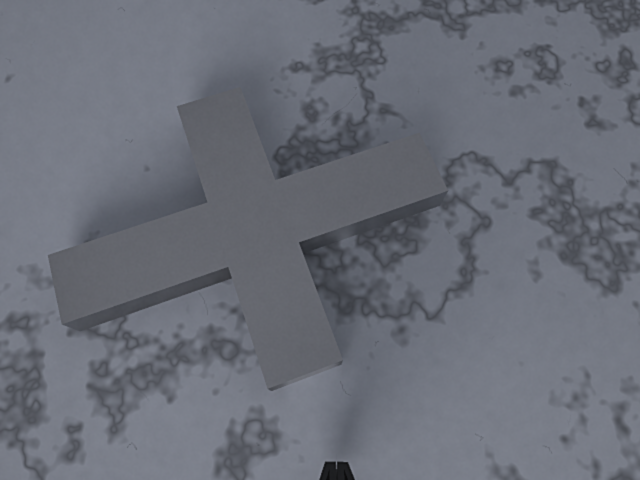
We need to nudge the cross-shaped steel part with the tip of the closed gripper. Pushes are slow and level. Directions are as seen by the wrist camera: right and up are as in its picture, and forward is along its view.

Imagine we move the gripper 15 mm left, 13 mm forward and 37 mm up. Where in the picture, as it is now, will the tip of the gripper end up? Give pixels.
(284, 325)

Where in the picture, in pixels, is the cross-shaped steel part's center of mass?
(254, 229)

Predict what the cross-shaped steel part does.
It slides along with almost no turn.
